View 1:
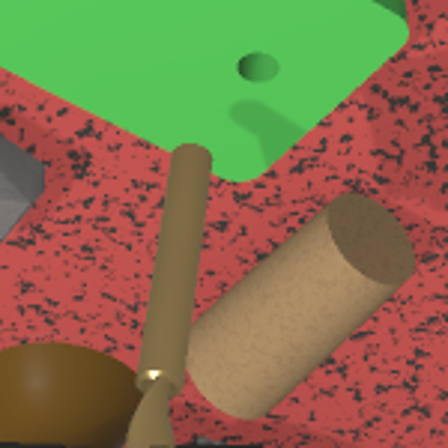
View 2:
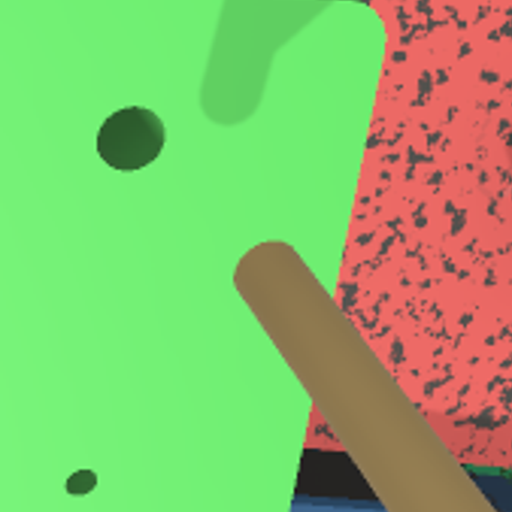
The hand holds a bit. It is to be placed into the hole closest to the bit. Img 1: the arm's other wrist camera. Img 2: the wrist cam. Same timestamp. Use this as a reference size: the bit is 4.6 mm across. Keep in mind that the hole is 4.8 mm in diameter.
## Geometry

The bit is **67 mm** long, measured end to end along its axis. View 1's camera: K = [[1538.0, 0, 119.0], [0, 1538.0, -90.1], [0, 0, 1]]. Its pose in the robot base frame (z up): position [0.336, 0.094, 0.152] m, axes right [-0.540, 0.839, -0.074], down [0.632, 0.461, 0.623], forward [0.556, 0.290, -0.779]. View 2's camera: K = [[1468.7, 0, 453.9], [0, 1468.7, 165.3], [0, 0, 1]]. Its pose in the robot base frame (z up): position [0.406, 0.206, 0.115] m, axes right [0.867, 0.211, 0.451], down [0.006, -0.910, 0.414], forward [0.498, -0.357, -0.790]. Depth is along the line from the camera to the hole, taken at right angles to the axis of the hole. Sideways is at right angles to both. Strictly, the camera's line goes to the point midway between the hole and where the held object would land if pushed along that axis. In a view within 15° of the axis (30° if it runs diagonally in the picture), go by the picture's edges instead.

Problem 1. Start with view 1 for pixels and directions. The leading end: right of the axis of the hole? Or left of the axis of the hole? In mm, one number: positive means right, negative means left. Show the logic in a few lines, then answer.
Leading end at [192, 154], hole at [258, 67]
Gap along the axis ≈ 11.1 mm
Pushed straight in, it lands at [196, 83]
Its miss has a component of 61.7 px left
Scale that way ≈ 8.63 px/mm
Offset = 61.7 / 8.63 = 7.1 mm
=> -7.1
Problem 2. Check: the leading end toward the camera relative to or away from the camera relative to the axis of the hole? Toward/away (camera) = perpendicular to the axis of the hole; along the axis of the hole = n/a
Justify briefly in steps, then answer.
View 1: leading end at [192, 154], hole at [258, 67]
View 2: leading end at [264, 267], hole at [131, 139]
Let g be the gap along the axis, d the offset away from view 1's camera, and s the offset to the right in view 1
s ≈ -7.1 mm
In view 1 it looks 9.7 mm out along the axis: 0.7 g + 0.71 d + 0.02 s = 9.7
In view 2 it looks 2.4 mm across the axis (right is positive): 1.0 d + 0.08 s = 2.4
Solving: g = 11.0 mm, d = 3.0 mm
=> Away
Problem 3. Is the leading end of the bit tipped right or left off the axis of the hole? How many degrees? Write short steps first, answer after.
Leading end at [192, 154]
30 mm back along its center line: [159, 385]
If it were straight, that would be at [181, 387]
The difference has a component of 22.0 px left
At about 10.41 px/mm, that's 22.0 / 10.41 = 2.1 mm
Its back end leans asin(2.1 / 30) = 4° that way, so its leading end points right
=> Right, 4°
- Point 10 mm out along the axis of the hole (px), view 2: [175, 201]
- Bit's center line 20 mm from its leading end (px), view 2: [398, 452]
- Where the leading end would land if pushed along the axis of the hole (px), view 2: [210, 194]
